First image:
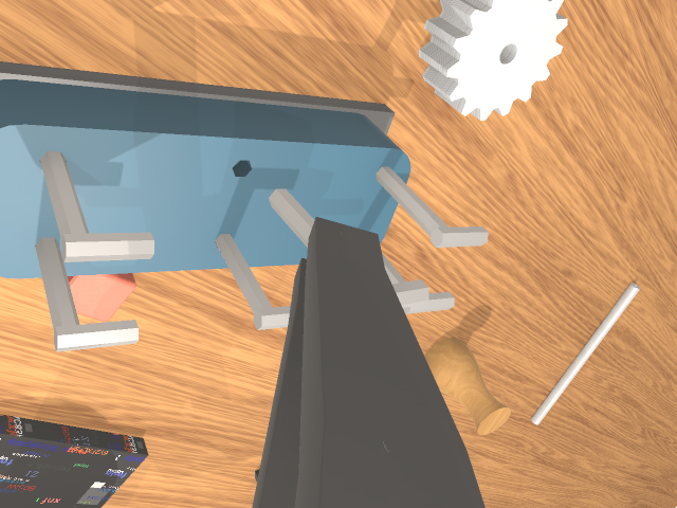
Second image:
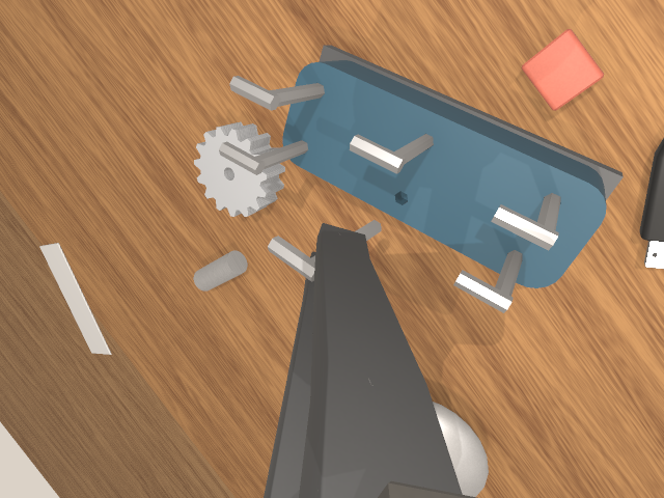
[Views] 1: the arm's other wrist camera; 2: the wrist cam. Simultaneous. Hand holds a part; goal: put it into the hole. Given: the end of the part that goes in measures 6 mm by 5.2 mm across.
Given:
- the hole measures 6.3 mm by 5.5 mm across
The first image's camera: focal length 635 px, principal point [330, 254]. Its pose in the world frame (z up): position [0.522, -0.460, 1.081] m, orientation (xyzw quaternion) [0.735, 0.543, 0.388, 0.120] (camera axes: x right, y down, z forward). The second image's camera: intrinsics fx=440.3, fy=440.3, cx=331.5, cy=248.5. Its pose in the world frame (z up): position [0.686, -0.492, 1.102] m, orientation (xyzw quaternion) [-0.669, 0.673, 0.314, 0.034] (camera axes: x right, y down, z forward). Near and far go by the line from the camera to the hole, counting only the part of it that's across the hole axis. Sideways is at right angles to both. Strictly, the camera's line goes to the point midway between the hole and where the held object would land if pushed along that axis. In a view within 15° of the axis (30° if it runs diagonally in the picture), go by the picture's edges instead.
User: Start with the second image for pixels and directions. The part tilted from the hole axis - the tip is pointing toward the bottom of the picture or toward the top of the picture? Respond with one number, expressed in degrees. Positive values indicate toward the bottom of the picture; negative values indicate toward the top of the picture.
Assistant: 1
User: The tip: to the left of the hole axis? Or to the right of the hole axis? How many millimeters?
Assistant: Left, 1.8 mm
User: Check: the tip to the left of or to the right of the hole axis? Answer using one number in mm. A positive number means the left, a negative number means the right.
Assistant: 1.8
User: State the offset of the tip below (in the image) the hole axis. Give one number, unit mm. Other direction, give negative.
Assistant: 4.9
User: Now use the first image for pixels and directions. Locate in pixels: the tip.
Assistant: [277, 196]
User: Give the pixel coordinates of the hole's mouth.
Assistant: [242, 168]
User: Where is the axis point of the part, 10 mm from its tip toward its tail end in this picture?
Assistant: [296, 217]
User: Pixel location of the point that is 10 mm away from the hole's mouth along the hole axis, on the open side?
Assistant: [254, 186]
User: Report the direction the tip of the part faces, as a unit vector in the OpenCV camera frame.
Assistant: [-0.52, -0.58, 0.62]
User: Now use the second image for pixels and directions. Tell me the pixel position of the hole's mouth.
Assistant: [401, 198]
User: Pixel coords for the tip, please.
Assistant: [375, 226]
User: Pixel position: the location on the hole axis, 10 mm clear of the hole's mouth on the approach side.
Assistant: [393, 205]
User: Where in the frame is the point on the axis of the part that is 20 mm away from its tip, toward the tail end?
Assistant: [349, 243]
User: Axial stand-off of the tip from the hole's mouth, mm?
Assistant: 23.6 mm
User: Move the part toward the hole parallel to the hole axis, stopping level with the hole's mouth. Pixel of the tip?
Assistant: [396, 208]
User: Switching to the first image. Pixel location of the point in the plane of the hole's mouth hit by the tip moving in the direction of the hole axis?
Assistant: [246, 152]
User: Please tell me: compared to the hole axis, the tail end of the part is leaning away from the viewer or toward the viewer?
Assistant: Away
